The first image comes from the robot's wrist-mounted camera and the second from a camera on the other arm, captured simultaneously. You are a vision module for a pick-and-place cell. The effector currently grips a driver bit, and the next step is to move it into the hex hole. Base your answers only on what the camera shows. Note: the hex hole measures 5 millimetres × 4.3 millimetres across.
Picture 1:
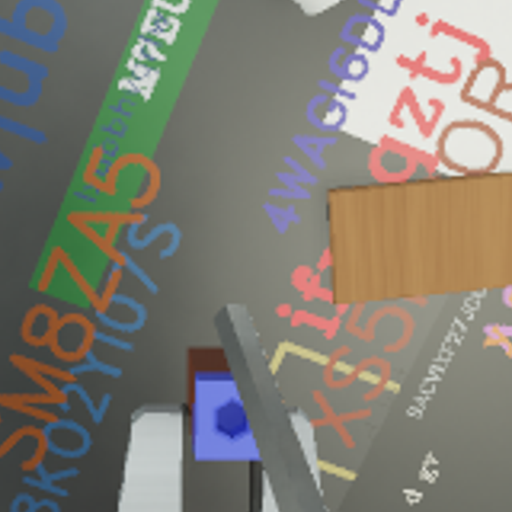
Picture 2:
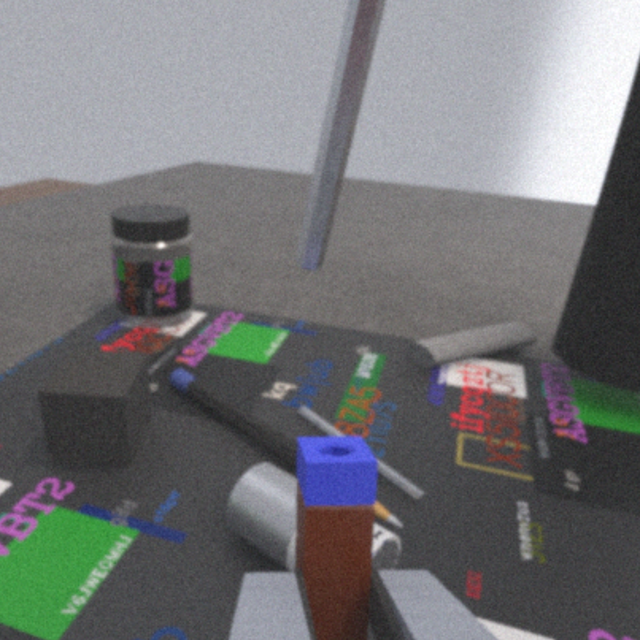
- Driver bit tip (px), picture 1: [232, 318]
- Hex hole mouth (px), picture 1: [232, 420]
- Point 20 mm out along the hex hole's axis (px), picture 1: [245, 454]
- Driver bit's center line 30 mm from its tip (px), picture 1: [296, 492]
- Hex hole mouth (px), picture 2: [335, 448]
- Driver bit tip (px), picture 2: [308, 265]
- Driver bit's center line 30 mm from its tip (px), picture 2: [356, 48]
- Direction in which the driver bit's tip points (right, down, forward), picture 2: [-0.12, 0.77, 0.63]
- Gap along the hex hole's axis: 24.9 mm
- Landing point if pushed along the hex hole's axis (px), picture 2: [305, 415]
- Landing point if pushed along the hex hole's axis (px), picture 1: [217, 297]
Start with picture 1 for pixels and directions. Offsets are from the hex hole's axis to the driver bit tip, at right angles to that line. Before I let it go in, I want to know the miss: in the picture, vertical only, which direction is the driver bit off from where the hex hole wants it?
Up
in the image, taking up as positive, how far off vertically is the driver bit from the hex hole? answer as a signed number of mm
+16.2 mm
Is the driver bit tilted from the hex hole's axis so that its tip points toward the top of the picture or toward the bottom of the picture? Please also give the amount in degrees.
Up, 24.0°
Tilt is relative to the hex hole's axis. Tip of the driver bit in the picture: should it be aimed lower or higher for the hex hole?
lower
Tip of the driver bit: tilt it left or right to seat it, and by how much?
Right by 6.9°
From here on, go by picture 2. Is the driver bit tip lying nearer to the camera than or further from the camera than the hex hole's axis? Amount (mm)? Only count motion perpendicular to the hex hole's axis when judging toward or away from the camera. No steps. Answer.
Further, 15.6 mm
